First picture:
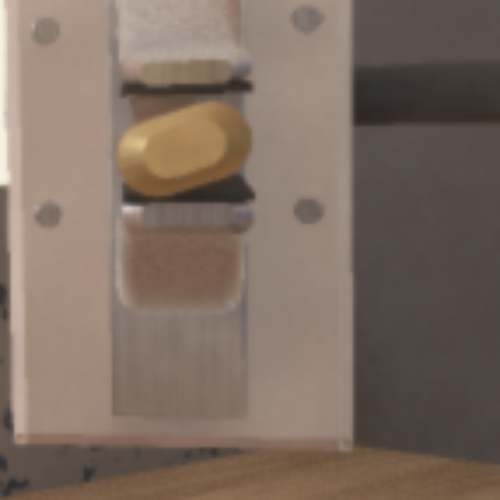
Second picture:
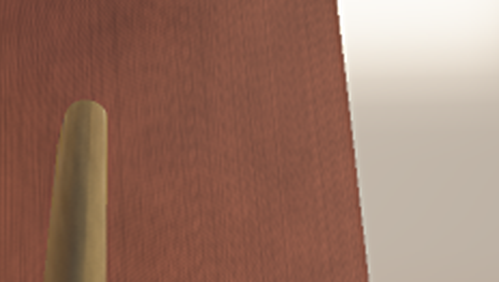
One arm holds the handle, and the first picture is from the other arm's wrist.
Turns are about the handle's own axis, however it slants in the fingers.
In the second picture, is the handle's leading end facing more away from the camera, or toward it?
away

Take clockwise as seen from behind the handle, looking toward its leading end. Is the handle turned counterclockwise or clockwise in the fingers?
clockwise
